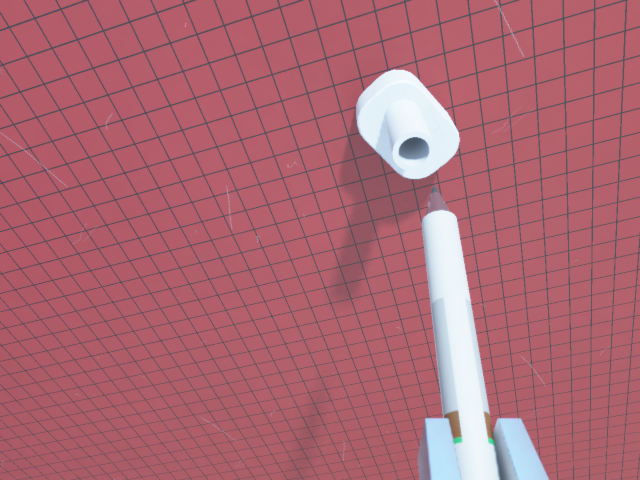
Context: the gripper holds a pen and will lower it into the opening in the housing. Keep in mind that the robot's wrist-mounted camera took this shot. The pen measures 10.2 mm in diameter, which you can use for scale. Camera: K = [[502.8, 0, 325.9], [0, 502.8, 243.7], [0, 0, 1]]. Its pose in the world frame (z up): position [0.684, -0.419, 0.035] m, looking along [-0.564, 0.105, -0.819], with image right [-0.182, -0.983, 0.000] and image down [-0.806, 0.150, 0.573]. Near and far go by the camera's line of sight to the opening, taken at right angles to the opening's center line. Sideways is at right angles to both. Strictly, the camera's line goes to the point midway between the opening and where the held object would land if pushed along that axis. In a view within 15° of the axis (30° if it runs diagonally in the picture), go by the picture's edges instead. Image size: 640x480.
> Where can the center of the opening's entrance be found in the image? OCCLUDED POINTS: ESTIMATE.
(413, 151)
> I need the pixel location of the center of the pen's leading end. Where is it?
(434, 187)
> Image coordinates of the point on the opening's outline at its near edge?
(409, 138)
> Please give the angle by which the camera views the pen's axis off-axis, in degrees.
47°
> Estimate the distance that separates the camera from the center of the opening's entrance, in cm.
18.3 cm
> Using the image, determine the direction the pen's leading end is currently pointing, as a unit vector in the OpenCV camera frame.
[0.03, -0.79, 0.61]
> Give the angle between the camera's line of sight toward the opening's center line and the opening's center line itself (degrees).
26°
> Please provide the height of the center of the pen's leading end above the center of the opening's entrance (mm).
26.1 mm
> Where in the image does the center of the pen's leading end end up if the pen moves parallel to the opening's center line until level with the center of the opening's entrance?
(421, 151)
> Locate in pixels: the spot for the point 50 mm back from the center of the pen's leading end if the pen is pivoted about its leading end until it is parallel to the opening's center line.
(472, 291)
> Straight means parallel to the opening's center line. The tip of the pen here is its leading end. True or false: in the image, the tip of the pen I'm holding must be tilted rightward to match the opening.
False
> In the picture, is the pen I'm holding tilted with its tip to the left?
No
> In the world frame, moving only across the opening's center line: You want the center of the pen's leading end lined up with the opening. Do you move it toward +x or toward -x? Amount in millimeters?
+x, 0.4 mm
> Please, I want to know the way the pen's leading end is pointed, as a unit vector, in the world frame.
[0.29, -0.08, -0.95]
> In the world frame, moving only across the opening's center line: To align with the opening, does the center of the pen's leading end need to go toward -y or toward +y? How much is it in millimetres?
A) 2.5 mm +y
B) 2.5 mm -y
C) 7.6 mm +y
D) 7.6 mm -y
A
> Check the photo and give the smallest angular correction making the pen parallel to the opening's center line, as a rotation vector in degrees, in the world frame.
[5, 17, 0]
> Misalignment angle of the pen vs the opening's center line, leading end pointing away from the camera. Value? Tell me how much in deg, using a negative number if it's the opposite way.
-15
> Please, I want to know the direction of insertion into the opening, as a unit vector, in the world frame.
[0.00, 0.00, -1.00]
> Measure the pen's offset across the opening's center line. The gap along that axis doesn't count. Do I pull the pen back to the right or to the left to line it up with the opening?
left
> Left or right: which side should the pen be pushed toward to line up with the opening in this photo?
left
